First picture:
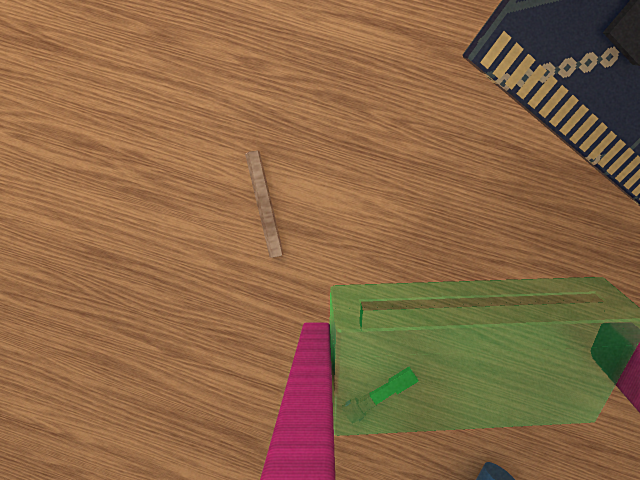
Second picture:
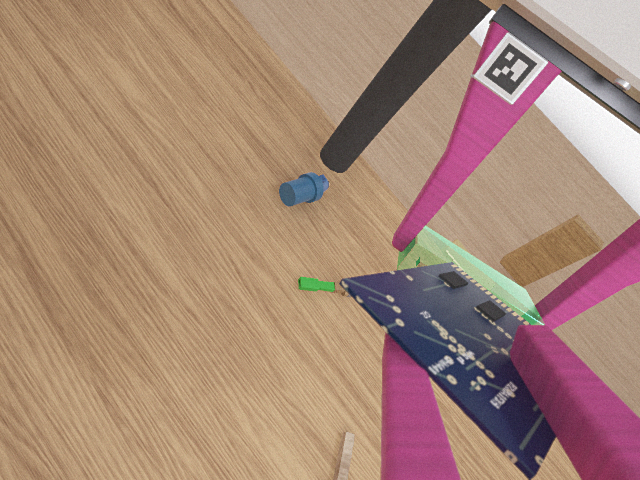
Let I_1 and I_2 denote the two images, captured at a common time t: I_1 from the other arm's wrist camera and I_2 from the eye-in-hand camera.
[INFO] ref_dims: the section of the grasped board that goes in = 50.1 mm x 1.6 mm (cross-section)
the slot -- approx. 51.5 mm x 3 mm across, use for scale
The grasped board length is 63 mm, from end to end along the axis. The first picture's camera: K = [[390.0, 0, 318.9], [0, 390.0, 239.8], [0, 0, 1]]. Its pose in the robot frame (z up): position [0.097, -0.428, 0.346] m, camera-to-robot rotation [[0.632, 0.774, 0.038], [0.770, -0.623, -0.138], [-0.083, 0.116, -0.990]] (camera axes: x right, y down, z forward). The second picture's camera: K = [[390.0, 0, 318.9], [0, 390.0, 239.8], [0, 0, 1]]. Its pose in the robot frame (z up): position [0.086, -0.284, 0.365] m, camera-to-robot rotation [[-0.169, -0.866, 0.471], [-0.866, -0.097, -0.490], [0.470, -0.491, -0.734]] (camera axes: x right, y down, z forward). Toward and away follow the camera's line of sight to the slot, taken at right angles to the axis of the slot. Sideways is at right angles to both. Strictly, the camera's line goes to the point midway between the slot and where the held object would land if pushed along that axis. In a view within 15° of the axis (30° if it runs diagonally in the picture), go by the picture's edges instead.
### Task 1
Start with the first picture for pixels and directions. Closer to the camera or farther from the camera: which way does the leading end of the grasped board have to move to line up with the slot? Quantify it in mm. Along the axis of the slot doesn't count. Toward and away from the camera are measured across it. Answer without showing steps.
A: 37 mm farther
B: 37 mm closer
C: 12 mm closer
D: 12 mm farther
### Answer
D
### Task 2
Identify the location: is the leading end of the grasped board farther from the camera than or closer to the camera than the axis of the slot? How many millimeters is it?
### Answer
closer, 12 mm
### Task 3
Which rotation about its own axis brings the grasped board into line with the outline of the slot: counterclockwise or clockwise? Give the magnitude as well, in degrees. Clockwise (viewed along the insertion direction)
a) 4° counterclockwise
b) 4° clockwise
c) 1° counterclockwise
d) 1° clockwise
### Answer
b
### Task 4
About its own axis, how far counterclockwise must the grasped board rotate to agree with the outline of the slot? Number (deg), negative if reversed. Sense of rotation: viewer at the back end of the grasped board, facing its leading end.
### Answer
-4
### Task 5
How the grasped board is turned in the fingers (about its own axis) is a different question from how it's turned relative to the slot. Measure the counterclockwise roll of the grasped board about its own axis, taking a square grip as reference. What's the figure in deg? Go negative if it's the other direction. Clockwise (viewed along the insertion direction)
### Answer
-34
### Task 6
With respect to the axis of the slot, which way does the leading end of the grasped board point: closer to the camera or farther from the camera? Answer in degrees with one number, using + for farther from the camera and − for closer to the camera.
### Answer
-22
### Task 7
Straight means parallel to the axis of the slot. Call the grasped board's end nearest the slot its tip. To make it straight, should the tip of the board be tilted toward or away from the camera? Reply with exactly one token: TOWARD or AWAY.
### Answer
AWAY
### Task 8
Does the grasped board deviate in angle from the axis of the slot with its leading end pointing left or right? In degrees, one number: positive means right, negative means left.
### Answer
-25
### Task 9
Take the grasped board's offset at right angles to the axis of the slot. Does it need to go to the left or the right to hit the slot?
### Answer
left
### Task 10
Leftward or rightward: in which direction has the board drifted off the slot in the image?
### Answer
Rightward
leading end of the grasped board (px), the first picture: [597, 169]
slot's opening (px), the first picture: [483, 300]
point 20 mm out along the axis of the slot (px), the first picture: [505, 215]
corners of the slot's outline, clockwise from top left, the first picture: [360, 300], [595, 292], [605, 301], [363, 309]
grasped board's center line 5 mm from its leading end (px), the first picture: [628, 136]
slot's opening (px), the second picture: [470, 298]
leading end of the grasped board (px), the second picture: [512, 312]
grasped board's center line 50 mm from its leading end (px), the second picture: [447, 348]
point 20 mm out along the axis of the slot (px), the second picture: [476, 323]
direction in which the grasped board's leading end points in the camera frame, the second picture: [0.66, -0.02, 0.75]
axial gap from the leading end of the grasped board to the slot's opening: 35 mm
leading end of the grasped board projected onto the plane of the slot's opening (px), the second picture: [493, 268]
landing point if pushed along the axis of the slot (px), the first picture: [527, 357]
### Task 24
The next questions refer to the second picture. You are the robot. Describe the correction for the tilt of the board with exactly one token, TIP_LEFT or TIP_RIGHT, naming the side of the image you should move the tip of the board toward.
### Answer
TIP_LEFT
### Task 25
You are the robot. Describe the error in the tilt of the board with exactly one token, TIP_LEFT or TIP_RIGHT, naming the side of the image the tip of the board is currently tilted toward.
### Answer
TIP_RIGHT
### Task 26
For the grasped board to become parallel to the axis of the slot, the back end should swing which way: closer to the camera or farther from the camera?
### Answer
farther
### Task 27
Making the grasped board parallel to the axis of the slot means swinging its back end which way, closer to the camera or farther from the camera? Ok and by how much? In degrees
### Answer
farther, 27°
